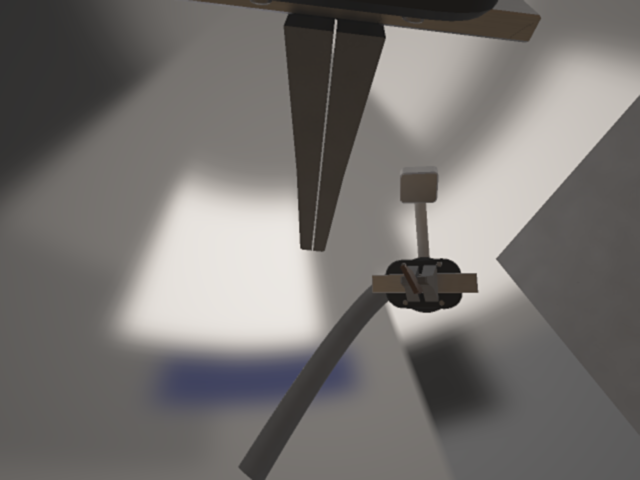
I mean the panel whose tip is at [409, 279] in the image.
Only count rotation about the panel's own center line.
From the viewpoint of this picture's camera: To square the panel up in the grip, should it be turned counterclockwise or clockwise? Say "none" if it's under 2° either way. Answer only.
clockwise
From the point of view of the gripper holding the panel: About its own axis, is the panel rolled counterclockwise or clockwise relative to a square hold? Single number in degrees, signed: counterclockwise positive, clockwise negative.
-25
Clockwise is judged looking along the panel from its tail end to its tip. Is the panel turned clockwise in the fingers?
yes
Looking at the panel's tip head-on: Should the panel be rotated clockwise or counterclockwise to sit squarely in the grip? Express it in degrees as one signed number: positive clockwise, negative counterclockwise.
25
